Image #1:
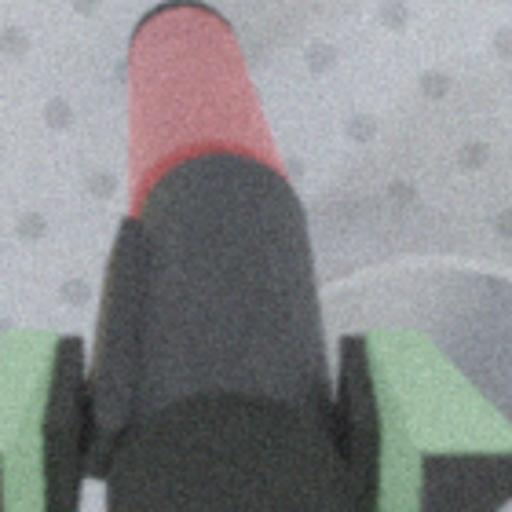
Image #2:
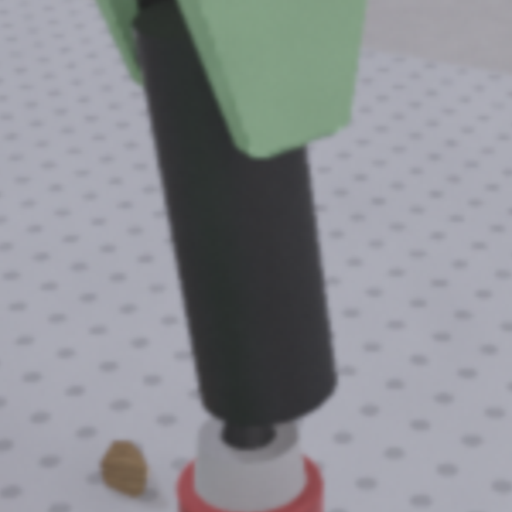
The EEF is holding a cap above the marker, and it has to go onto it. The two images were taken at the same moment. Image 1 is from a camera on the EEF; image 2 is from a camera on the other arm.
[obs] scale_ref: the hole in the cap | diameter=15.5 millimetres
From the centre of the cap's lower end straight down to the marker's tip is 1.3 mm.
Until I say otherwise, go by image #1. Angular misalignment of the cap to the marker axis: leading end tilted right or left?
Right
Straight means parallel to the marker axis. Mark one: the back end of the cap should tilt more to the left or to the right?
right
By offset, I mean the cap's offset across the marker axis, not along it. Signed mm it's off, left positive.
-0.8 mm
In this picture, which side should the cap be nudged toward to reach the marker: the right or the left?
It should be nudged toward the left.
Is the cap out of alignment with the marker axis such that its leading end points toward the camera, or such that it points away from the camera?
Toward
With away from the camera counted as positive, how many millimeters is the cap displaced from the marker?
-3.1 mm
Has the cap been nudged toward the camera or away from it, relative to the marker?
Toward it
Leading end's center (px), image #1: (222, 232)
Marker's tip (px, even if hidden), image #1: (219, 256)
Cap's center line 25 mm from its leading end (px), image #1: (223, 338)
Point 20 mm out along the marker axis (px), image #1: (231, 322)
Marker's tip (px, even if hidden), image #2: (247, 403)
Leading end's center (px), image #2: (269, 389)
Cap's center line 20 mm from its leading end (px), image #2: (248, 254)
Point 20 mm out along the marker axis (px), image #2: (242, 267)
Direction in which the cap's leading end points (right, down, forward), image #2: [0.11, 0.88, 0.46]
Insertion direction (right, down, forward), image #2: [0.00, 0.89, 0.46]
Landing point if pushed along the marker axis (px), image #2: (269, 397)
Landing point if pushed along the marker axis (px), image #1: (221, 228)
